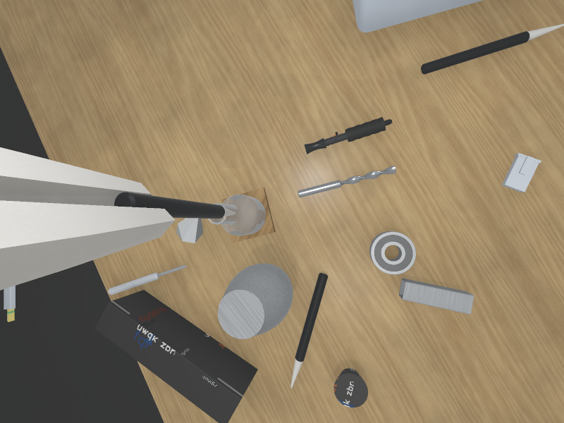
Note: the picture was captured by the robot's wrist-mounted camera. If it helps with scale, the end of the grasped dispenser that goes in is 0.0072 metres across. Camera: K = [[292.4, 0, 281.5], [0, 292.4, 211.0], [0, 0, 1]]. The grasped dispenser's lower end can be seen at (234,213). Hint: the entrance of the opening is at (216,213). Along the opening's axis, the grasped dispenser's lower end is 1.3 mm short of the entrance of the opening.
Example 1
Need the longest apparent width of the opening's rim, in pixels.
17

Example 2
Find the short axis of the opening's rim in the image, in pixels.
16

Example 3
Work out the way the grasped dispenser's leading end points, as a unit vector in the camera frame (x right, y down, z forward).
[0.20, 0.04, 0.98]

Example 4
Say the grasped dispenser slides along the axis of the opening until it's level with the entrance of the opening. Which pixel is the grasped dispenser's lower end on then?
(235,213)

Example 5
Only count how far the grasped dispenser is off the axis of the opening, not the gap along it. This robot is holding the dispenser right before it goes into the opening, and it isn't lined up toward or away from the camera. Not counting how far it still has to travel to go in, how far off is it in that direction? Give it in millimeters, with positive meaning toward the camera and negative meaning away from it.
+13.8 mm

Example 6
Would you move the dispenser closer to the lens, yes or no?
No
